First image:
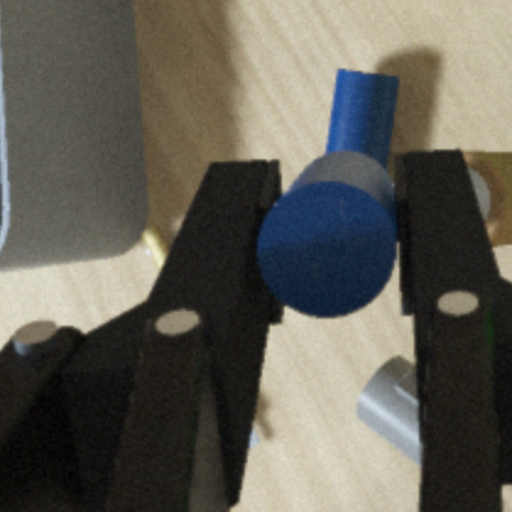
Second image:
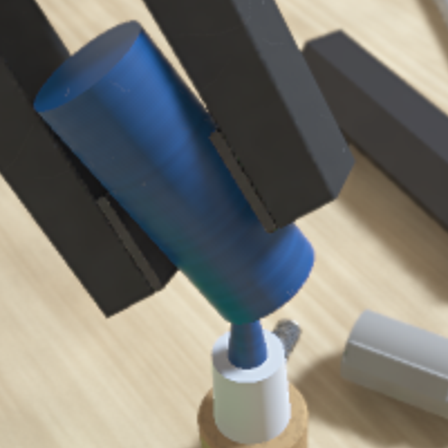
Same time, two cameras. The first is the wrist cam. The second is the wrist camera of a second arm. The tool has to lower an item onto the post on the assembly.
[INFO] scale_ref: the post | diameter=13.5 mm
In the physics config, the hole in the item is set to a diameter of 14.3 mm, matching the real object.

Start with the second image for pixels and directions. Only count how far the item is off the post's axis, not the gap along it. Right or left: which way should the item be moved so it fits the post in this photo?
left
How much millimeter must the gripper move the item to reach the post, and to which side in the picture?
3.8 mm to the left
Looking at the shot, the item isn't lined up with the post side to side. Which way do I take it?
Left
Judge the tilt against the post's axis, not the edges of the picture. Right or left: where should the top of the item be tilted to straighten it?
right
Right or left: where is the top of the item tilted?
left
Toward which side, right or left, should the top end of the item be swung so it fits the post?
right
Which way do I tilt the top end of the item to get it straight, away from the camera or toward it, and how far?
Toward the camera, 9 degrees
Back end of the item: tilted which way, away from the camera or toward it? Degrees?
Away from the camera, 9°
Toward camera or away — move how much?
1.0 mm away from the camera.
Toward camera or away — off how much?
1.0 mm toward the camera.
